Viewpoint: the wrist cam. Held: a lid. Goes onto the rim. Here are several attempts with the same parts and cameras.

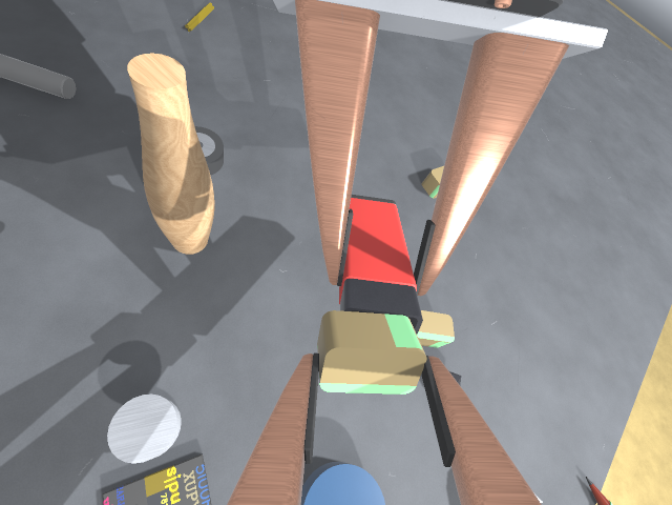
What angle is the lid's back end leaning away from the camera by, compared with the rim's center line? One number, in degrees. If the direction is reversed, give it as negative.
-6
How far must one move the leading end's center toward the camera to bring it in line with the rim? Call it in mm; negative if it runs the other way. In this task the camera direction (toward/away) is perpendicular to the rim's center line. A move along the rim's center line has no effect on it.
-1.3
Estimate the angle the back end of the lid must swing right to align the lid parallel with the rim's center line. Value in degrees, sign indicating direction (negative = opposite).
-8
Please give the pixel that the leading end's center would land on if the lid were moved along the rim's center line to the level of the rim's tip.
(363,325)
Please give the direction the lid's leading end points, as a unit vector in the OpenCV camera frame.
[-0.10, -0.48, 0.87]

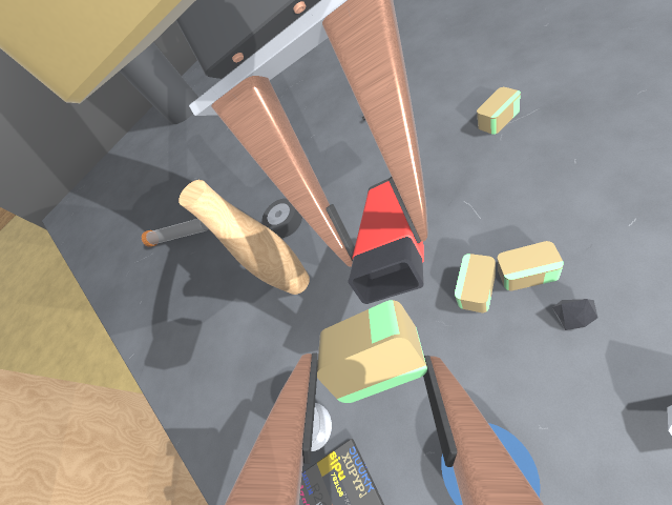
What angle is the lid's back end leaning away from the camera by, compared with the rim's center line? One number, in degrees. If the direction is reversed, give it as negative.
-6
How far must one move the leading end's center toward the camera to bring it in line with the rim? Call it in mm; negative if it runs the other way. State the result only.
+1.9
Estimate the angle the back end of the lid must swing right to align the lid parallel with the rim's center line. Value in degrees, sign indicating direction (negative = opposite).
-9
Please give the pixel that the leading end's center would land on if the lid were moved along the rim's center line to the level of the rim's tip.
(374,284)
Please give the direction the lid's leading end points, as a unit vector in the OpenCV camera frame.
[0.02, -0.51, 0.86]

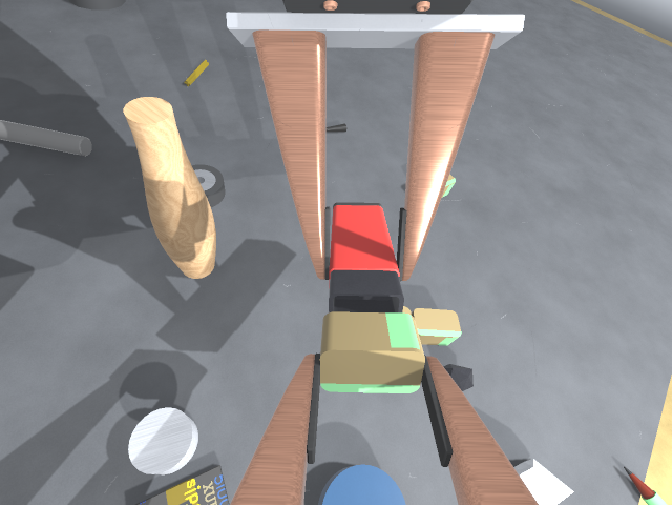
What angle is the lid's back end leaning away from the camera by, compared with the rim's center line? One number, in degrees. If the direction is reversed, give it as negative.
0
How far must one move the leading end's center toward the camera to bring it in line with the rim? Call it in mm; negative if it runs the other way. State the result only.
0.0
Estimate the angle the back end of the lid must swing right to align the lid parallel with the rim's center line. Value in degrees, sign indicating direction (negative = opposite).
0
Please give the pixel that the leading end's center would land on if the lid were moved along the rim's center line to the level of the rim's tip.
(365,310)
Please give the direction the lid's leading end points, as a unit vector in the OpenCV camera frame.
[0.02, -0.51, 0.86]

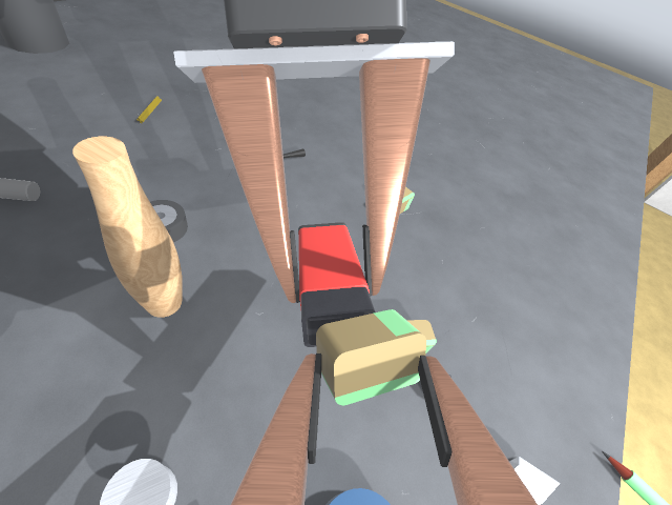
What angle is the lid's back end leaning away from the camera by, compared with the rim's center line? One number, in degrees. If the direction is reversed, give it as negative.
-5
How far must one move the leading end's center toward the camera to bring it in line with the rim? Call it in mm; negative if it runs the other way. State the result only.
-2.8
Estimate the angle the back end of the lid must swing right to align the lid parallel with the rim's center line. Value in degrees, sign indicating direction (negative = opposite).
-16
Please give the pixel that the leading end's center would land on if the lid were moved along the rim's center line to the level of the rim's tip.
(354,320)
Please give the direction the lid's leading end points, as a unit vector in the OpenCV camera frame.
[-0.36, -0.29, 0.89]

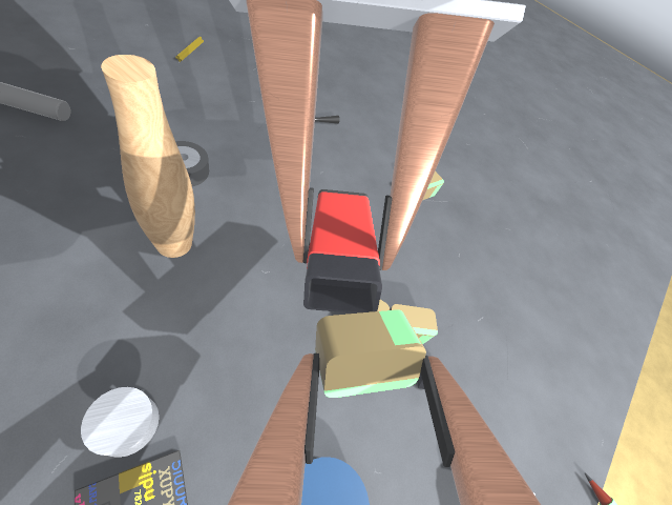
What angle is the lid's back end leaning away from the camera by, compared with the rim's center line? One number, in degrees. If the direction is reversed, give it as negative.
+2
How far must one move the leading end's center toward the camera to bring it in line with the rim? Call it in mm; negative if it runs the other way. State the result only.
+8.6
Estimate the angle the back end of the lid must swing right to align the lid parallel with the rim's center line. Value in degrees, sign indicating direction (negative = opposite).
-13
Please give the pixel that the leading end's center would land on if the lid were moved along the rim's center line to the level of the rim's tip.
(358,310)
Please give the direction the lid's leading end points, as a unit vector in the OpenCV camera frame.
[-0.21, -0.51, 0.83]

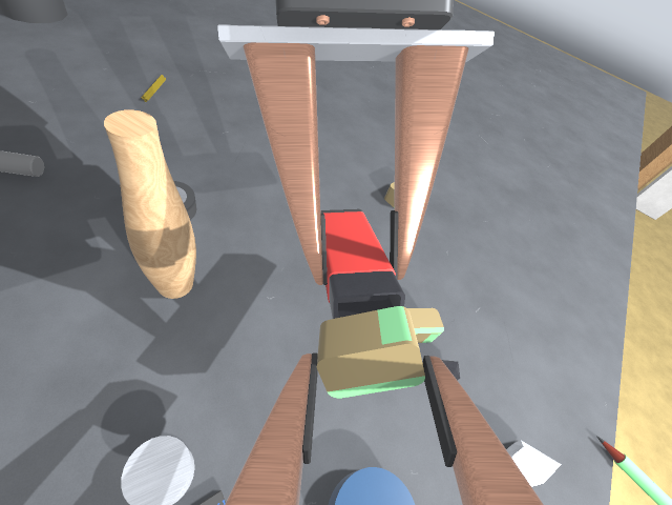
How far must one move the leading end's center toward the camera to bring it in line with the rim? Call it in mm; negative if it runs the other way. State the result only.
-3.3
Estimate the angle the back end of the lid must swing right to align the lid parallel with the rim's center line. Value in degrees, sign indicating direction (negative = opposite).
+8
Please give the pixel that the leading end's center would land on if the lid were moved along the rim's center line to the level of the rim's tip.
(360,307)
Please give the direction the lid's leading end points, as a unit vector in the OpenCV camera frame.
[0.02, -0.51, 0.86]

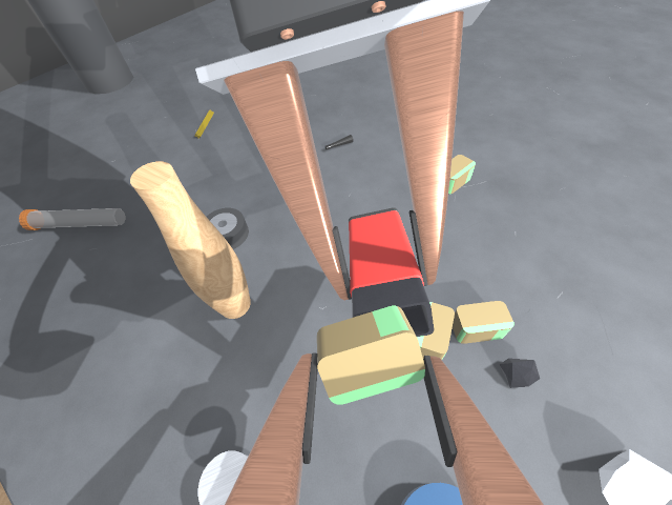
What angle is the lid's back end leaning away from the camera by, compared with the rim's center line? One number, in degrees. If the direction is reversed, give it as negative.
-9
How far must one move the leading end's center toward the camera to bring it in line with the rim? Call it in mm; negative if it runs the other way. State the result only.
+0.2
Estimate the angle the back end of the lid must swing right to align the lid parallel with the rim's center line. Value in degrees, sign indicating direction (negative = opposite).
-7
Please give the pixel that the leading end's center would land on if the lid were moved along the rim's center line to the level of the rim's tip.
(363,328)
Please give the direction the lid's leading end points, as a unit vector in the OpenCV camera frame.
[-0.07, -0.32, 0.94]
